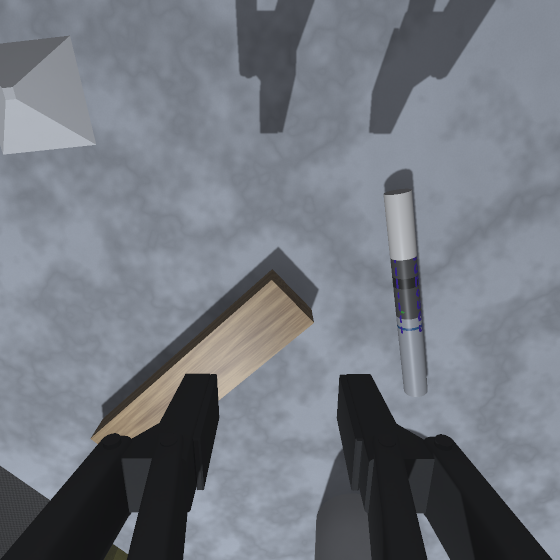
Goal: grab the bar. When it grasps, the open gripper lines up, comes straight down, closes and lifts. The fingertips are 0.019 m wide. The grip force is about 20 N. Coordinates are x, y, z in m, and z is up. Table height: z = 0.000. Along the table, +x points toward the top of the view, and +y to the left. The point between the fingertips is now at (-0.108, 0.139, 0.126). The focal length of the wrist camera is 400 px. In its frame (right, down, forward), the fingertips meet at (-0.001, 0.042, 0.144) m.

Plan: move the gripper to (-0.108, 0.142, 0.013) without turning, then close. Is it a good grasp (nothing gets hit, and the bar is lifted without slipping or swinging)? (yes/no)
no
